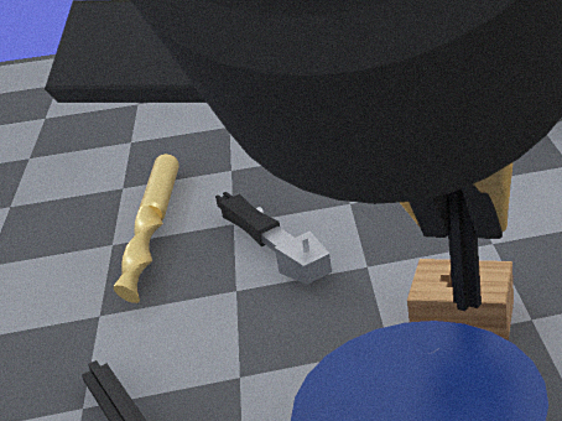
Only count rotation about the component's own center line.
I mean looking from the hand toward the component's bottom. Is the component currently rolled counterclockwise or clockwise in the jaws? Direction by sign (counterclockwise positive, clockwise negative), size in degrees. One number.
-19
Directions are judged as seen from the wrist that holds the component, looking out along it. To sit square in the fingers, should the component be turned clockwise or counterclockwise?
Counterclockwise
